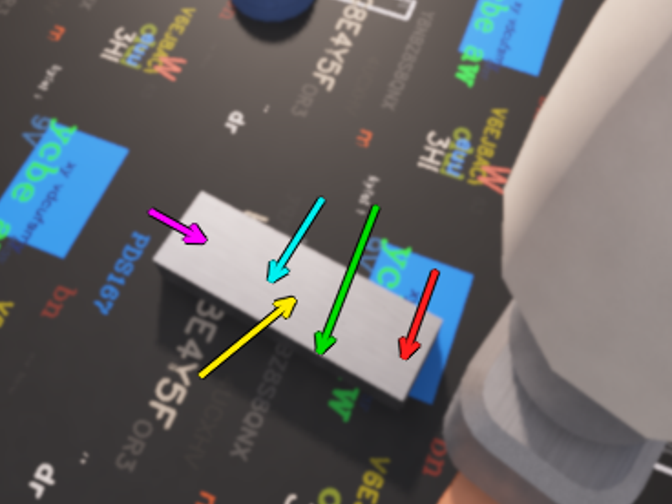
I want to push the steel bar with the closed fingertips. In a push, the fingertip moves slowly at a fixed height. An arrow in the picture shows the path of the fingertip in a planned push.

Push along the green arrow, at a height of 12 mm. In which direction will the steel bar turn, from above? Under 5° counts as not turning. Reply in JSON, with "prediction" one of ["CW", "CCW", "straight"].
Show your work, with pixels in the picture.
The push goes from (375, 207) to (320, 350).
In the picture, it goes mostly down.
The center of mass is at (296, 297).
The push's line passes right of the center of mass.
Pushing down, right of the center of mass, turns it clockwise.
Answer: {"prediction": "CW"}
